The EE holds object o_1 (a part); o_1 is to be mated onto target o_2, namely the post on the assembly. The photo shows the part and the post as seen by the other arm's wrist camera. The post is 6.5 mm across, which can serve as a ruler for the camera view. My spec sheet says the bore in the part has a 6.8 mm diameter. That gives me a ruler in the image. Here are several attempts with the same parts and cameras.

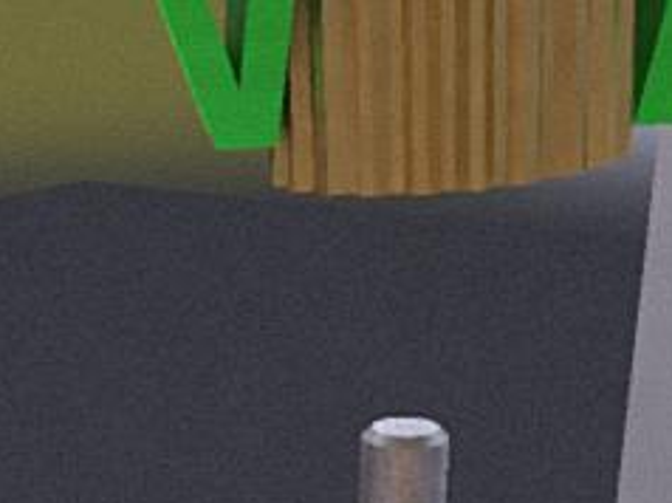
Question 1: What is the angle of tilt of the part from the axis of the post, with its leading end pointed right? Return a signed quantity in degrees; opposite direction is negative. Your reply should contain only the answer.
4
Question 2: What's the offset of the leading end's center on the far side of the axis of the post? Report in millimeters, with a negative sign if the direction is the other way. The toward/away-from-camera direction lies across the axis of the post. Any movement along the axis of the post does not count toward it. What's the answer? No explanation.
-4
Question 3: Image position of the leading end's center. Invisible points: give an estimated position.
[446, 162]
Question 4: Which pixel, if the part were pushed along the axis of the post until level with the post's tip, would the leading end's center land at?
[428, 441]

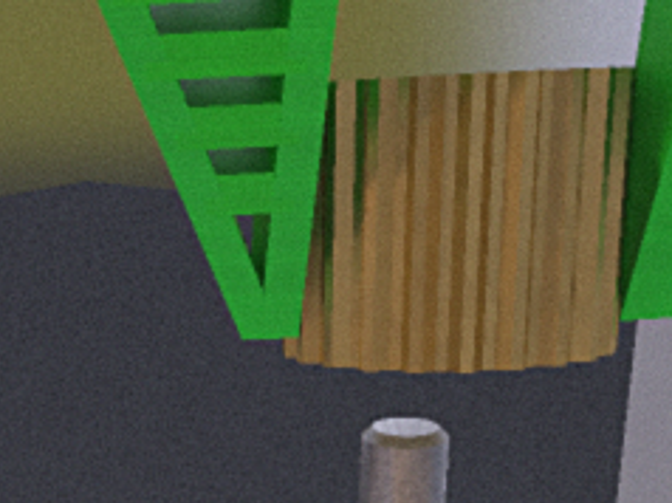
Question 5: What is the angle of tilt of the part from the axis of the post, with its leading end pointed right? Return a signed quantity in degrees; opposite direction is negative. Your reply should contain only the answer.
1
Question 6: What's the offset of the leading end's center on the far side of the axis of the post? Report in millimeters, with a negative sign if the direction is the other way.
1
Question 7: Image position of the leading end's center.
[445, 349]
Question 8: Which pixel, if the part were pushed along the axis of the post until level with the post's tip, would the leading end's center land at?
[440, 425]

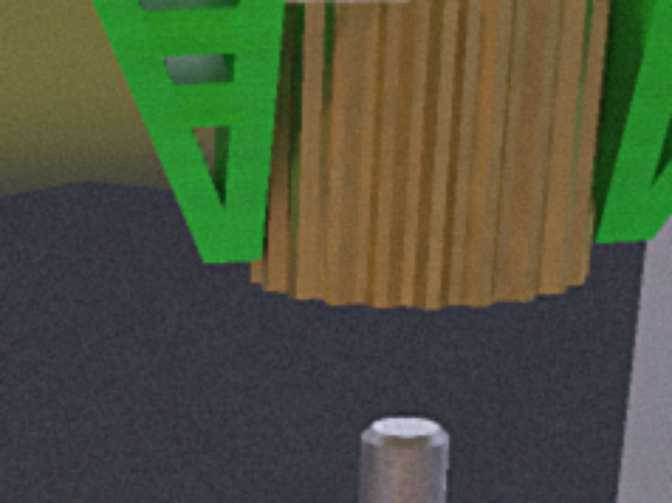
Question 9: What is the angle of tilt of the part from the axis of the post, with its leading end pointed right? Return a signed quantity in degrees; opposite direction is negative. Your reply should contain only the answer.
0
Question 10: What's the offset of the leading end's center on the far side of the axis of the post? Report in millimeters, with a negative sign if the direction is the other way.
0
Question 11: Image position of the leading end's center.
[414, 273]
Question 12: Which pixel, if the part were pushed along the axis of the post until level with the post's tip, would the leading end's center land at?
[405, 426]

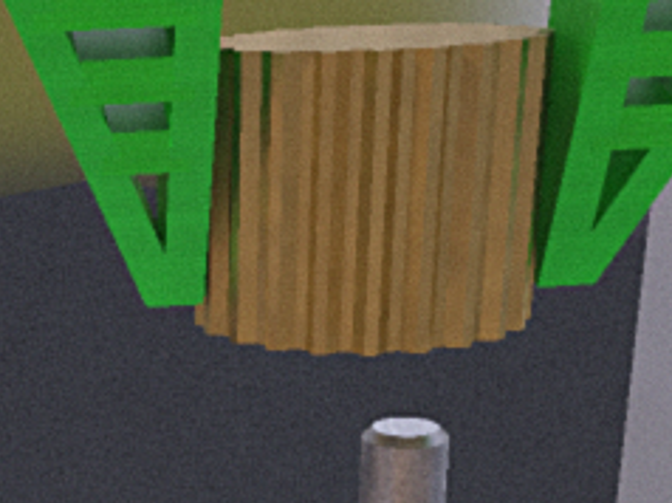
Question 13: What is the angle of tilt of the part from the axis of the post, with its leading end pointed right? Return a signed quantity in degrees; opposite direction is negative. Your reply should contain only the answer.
0
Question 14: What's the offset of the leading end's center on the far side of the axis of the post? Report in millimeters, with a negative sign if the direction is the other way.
-2
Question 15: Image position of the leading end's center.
[358, 315]
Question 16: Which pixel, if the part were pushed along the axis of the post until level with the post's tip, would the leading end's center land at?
[353, 433]

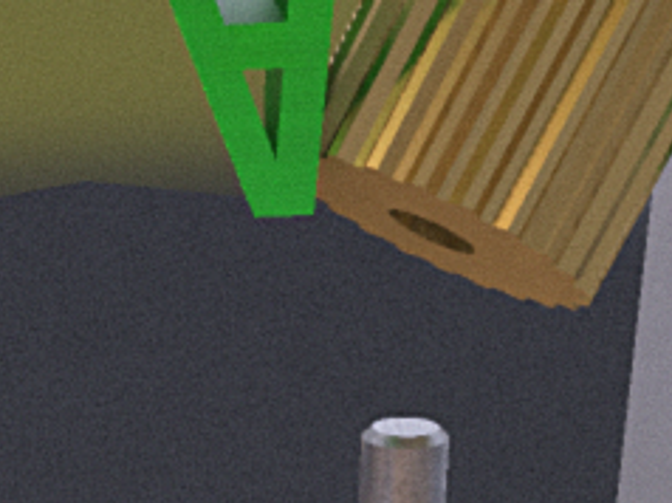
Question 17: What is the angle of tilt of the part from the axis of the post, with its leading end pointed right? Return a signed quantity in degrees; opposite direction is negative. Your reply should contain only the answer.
-25
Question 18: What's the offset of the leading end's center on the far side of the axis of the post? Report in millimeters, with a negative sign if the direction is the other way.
-3
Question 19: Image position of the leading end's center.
[432, 231]
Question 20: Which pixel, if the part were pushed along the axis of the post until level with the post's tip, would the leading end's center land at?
[419, 437]

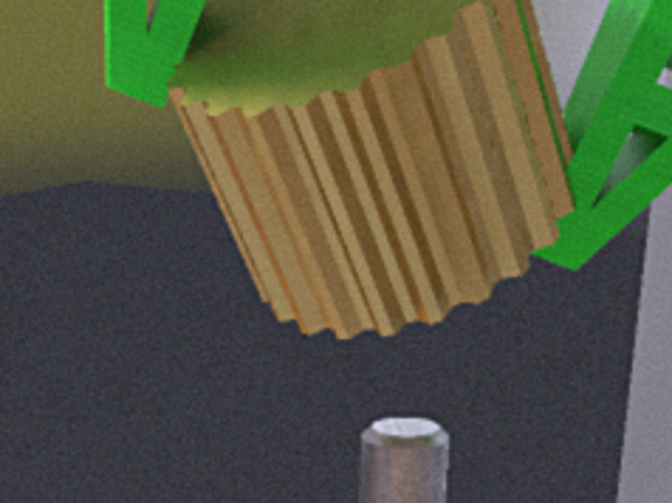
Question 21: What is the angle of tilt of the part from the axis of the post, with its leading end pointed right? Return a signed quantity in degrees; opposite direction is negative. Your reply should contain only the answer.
19
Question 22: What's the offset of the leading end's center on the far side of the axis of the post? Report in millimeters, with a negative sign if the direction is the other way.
3
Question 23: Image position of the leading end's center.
[412, 226]
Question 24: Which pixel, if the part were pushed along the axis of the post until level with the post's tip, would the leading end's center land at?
[401, 414]

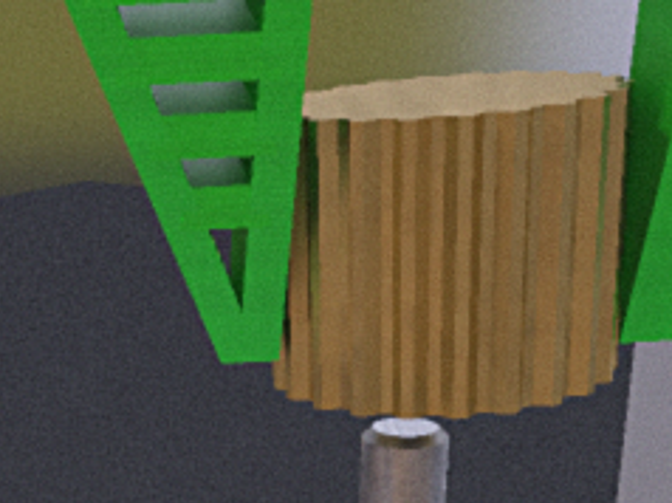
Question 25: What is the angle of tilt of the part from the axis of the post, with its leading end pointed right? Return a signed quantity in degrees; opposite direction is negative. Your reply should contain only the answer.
3
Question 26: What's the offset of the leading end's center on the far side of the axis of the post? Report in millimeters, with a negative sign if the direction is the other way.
-4
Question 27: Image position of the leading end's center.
[439, 371]
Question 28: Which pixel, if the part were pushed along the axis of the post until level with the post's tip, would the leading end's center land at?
[435, 441]

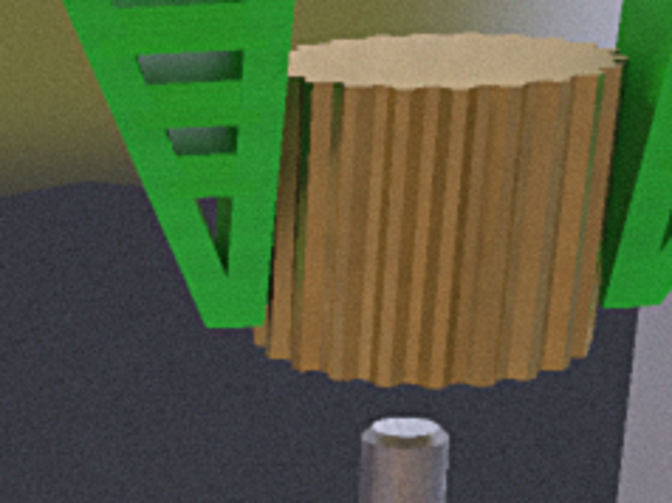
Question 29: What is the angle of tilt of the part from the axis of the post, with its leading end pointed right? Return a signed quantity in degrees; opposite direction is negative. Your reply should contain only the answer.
-1
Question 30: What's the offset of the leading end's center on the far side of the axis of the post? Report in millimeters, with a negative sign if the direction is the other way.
-2
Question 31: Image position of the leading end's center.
[418, 335]
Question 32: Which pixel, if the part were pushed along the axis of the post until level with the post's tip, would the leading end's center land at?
[412, 434]
